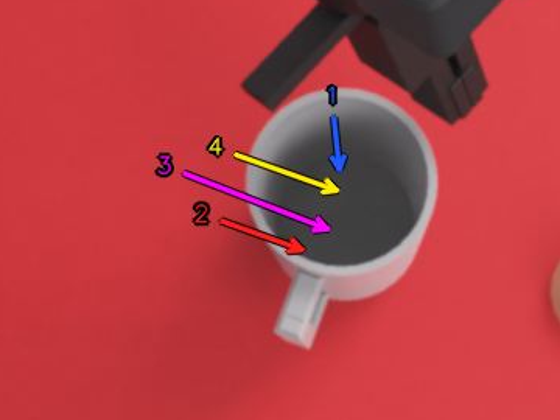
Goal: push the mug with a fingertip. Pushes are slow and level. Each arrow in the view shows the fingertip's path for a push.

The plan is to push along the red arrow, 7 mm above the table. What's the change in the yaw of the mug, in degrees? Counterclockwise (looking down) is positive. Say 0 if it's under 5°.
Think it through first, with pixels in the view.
The push goes from (221, 221) to (302, 249).
In the view, it goes mostly right.
The center of mass is at (339, 220). Projected to the push's height, it's at (340, 233).
The push's line passes below the center of mass.
Pushing right, below the center of mass, turns it counterclockwise.
Answer: 13
